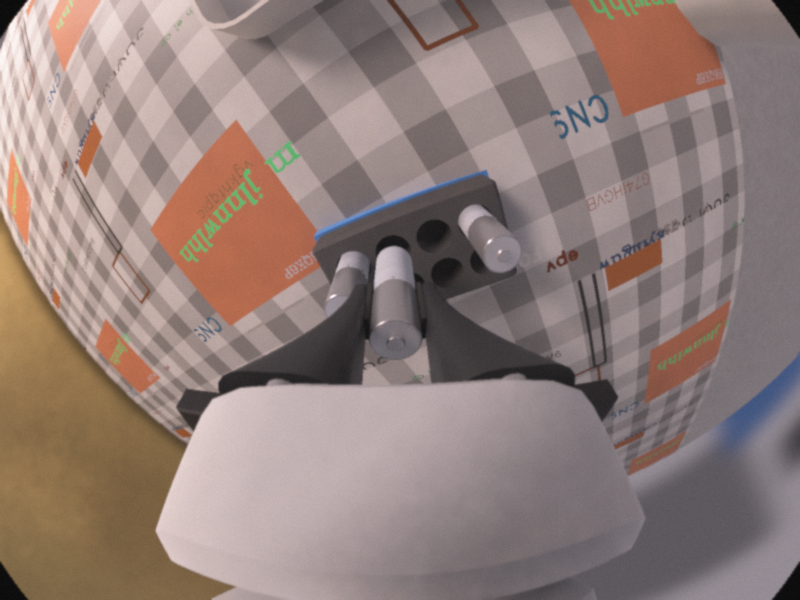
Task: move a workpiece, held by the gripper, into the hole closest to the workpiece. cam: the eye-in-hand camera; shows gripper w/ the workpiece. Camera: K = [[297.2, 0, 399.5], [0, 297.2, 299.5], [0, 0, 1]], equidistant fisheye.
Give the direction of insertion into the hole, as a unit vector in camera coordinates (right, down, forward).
[-0.03, -0.53, 0.85]
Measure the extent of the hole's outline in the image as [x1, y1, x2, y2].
[375, 235, 411, 268]
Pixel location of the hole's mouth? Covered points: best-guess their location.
(393, 252)
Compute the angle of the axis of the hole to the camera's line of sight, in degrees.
23
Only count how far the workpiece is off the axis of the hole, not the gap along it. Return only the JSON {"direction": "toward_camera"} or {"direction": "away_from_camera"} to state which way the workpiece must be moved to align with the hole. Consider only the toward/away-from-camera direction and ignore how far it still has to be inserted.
{"direction": "away_from_camera"}
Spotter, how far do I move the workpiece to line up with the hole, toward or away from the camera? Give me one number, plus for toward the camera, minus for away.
-0.7 mm
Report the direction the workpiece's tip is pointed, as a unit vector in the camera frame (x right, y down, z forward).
[-0.03, -0.53, 0.85]
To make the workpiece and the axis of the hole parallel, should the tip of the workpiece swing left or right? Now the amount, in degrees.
0°
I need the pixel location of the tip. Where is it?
(394, 262)
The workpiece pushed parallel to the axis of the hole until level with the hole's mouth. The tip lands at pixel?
(393, 250)
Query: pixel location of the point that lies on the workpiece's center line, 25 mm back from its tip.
(394, 293)
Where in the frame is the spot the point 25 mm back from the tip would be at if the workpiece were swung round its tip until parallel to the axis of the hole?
(394, 293)
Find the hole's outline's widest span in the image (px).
36
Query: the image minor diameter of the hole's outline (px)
33
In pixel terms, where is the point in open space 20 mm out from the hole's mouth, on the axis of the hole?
(393, 271)
